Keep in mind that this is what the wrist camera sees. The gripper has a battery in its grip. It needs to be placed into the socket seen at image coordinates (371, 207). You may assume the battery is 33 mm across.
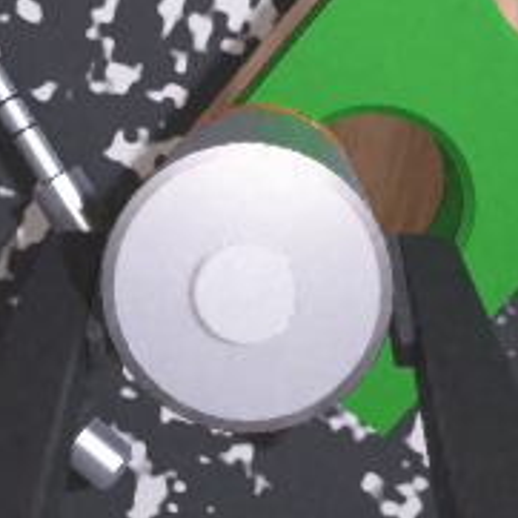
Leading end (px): [261, 196]
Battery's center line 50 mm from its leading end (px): [250, 265]
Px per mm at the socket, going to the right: 5.4
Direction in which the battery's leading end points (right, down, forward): [0.04, -0.04, 1.00]
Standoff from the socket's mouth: 9 mm
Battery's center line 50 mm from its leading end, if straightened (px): [265, 306]
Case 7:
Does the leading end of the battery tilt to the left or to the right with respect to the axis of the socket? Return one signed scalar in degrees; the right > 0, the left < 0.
+1
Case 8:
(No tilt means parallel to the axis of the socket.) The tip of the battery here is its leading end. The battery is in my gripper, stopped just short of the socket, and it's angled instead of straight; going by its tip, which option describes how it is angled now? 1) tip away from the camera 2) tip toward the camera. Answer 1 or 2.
1
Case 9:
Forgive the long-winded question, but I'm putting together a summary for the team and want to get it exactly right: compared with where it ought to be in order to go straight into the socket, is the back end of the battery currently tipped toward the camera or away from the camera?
Toward
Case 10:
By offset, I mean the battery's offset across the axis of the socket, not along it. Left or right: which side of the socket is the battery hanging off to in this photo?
left
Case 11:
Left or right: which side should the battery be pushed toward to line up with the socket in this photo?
right
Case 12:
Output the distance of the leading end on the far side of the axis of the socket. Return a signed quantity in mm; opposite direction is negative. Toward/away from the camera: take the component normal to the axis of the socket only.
-9
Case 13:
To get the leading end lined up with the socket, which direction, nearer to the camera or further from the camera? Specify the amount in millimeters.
Further, 9 mm
